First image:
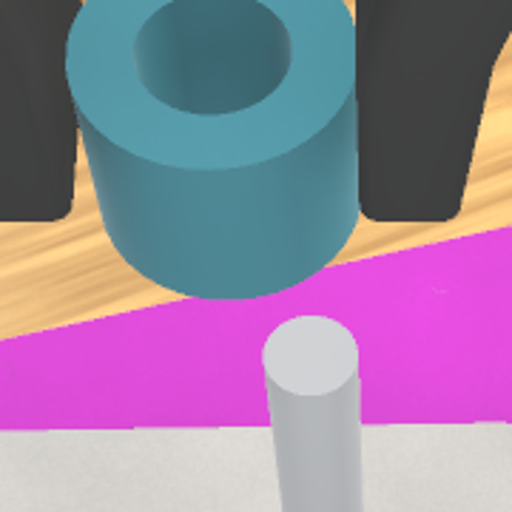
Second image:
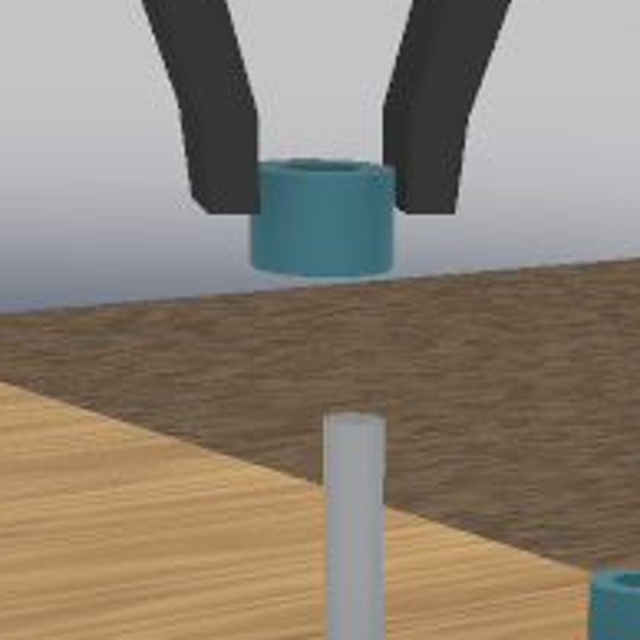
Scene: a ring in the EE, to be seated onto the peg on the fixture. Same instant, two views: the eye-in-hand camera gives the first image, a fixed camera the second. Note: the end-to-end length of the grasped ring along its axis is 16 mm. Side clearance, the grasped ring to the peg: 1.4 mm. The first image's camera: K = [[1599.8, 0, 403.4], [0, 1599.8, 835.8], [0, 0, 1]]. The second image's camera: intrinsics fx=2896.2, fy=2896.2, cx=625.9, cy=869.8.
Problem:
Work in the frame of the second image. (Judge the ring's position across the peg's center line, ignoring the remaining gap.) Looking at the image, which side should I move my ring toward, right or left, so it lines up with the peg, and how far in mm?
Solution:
Right, 5.5 mm

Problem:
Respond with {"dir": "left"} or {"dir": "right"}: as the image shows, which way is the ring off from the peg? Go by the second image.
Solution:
{"dir": "left"}

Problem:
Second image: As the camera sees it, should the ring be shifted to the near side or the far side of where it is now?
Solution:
the far side
